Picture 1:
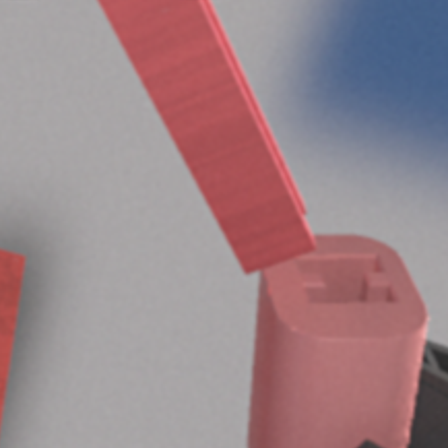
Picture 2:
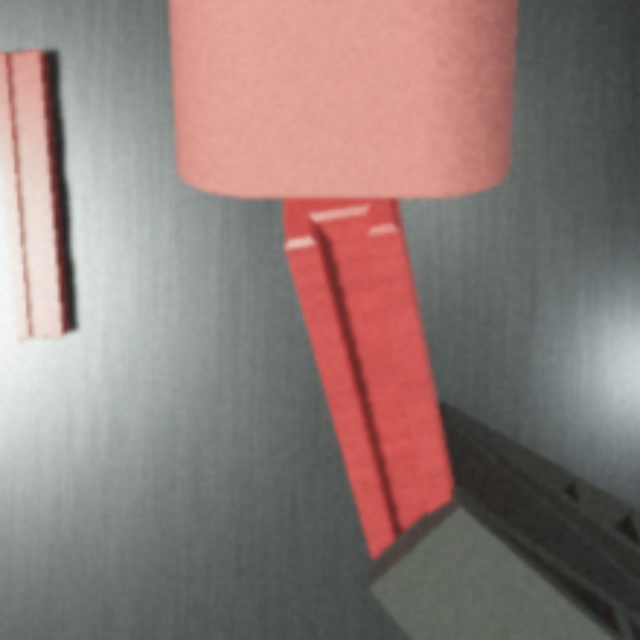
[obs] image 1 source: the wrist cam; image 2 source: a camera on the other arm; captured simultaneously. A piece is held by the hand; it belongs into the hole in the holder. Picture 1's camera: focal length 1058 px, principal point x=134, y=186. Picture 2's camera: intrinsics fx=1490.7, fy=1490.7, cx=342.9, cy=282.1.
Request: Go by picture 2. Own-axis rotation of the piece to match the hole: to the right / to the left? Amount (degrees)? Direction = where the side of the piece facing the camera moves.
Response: left, 1°

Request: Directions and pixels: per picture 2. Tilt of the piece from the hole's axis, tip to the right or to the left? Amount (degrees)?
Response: left, 9°

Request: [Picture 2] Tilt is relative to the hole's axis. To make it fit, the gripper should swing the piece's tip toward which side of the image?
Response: Right

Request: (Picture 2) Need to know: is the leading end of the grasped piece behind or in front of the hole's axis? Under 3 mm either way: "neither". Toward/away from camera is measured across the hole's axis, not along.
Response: behind

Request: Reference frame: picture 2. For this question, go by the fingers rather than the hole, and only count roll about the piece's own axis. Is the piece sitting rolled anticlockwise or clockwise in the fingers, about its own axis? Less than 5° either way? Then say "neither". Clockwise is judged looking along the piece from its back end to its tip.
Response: neither

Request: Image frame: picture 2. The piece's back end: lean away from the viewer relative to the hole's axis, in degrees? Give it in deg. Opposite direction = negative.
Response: 26

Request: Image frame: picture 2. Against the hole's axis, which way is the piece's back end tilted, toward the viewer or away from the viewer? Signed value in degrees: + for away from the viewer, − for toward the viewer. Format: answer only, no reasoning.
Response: 26

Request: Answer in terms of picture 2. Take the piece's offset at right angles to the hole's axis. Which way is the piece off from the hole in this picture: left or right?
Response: right

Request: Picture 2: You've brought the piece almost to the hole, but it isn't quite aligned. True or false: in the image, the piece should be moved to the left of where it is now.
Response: True

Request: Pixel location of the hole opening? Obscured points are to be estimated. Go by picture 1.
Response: x=345, y=277

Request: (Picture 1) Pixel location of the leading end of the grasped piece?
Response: x=276, y=240

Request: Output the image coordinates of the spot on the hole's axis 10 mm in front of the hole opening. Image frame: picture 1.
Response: x=352, y=220

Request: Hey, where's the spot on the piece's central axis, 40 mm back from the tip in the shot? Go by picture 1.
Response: x=169, y=26

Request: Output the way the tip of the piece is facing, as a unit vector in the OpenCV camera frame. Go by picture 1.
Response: [0.41, 0.70, 0.58]

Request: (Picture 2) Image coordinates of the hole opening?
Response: x=329, y=159

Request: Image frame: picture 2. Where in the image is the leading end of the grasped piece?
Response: x=337, y=195

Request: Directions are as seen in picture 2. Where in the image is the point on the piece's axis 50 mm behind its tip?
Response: x=404, y=483

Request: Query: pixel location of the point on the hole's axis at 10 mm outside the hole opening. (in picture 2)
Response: x=329, y=265

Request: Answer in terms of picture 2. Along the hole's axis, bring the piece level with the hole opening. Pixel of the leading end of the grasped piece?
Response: x=337, y=123

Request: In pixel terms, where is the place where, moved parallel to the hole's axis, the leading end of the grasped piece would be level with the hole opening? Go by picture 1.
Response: x=272, y=281

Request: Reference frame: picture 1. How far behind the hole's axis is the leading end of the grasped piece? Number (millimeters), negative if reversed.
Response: -3

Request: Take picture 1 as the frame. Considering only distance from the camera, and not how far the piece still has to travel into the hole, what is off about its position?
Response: It is too close to the camera

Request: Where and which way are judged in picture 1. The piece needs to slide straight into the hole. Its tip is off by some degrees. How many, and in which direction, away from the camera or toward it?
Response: 16 degrees, away from the camera.
